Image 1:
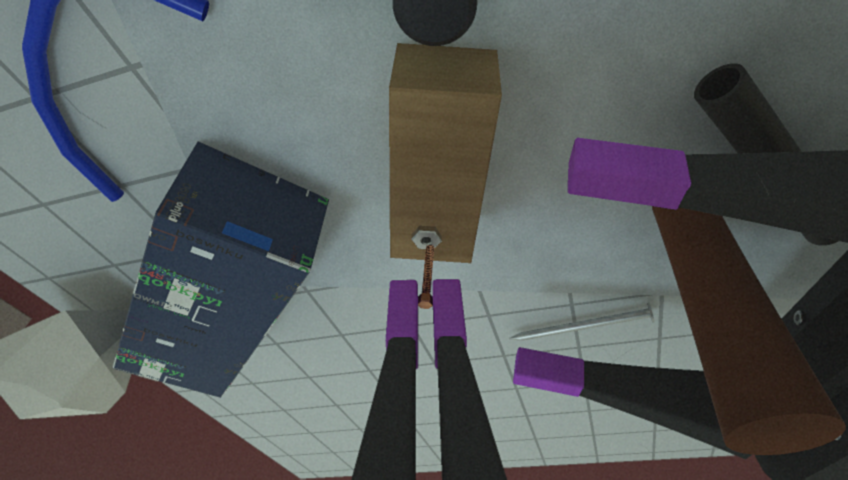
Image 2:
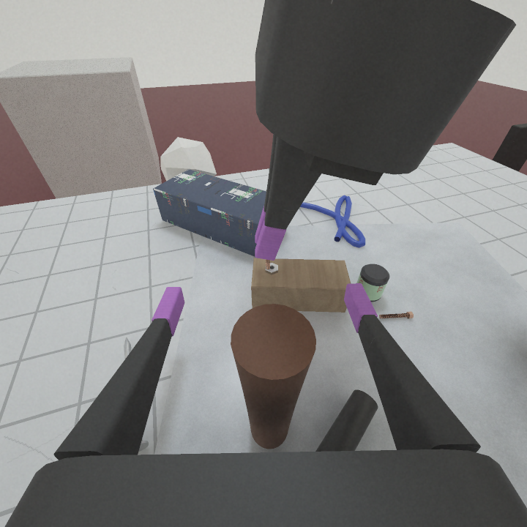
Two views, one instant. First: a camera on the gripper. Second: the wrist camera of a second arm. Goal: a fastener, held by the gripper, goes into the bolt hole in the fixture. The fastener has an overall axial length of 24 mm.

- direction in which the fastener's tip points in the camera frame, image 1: [0.08, -0.76, 0.64]
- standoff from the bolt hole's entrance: 0.0002 m
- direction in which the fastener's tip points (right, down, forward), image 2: [0.05, 0.75, 0.66]
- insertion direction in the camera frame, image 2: [0.00, 0.73, 0.68]
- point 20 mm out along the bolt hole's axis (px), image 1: (423, 288)
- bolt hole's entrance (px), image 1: (426, 241)
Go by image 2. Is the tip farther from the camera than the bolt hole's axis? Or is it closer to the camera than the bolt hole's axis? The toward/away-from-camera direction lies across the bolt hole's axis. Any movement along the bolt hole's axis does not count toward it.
closer
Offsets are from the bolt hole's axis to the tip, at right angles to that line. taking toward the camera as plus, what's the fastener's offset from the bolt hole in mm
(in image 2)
+1.4 mm
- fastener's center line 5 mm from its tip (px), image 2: (267, 262)
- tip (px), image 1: (430, 247)
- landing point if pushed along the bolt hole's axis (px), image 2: (268, 268)
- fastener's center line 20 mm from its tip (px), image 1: (425, 295)
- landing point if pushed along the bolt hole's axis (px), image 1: (430, 246)
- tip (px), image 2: (268, 268)
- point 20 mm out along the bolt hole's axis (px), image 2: (272, 245)
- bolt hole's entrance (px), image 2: (271, 267)
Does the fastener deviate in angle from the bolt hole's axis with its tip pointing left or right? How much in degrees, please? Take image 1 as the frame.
right, 1°
